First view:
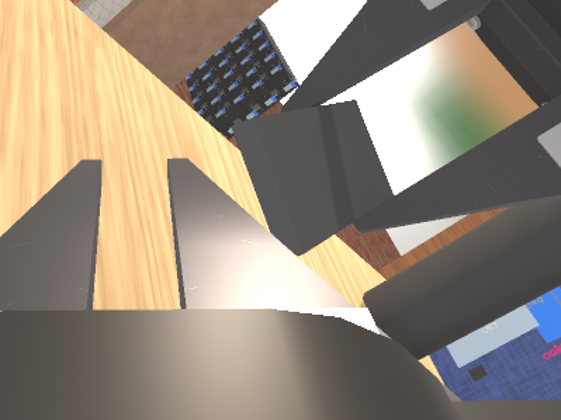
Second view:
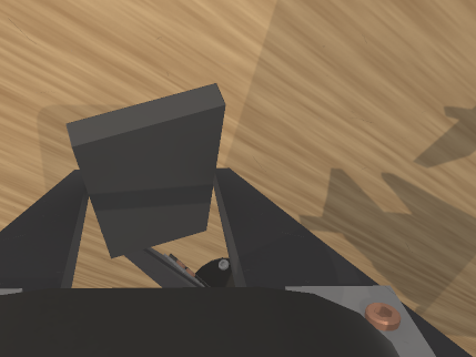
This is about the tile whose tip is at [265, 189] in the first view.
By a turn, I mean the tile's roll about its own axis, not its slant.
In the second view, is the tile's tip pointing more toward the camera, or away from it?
Away
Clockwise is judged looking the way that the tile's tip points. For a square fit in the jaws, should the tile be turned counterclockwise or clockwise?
Clockwise
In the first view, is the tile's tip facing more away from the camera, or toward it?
Toward
